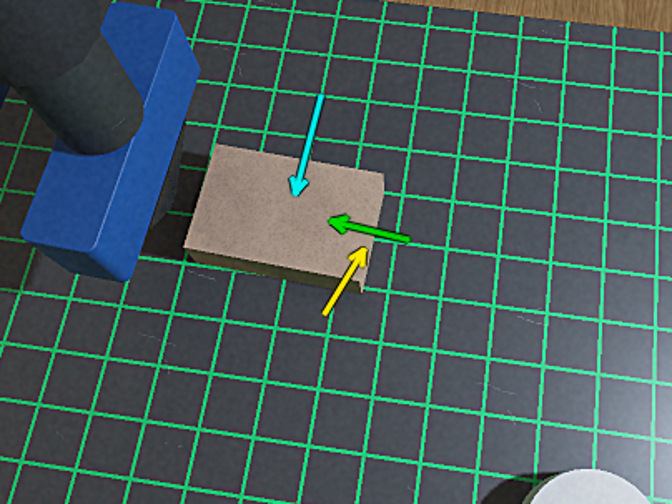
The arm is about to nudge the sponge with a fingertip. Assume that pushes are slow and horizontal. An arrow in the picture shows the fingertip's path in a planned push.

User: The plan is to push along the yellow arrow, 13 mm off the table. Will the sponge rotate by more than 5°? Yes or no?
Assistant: Yes

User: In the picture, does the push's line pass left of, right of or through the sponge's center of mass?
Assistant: Right of it

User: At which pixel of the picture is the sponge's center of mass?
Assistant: (288, 218)

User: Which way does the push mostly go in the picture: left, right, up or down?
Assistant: up

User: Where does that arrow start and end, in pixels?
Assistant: From (325, 313) to (363, 250)
